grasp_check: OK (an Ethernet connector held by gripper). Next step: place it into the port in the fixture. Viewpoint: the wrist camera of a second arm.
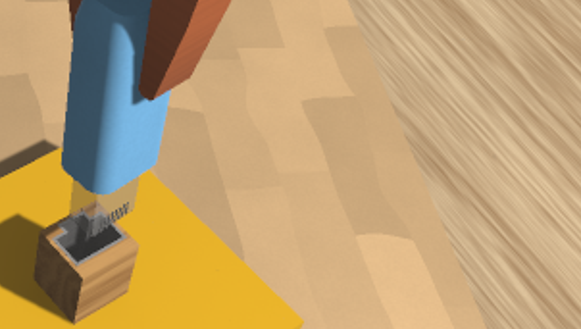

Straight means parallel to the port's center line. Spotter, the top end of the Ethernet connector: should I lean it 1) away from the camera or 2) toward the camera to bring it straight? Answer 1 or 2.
2

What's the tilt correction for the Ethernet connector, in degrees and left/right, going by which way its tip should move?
2° left

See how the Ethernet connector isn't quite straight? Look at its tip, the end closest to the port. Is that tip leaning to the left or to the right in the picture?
Right

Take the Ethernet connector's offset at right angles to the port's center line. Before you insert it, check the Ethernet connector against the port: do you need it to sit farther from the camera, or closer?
Farther

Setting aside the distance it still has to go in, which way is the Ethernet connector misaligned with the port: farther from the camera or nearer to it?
Nearer

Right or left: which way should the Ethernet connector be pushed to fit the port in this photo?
It should be pushed to the left.

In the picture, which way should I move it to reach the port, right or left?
left

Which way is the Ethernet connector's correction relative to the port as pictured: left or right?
Left

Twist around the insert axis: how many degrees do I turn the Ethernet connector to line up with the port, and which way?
4°, clockwise

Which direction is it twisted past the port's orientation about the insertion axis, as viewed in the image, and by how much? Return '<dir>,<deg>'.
counterclockwise,4
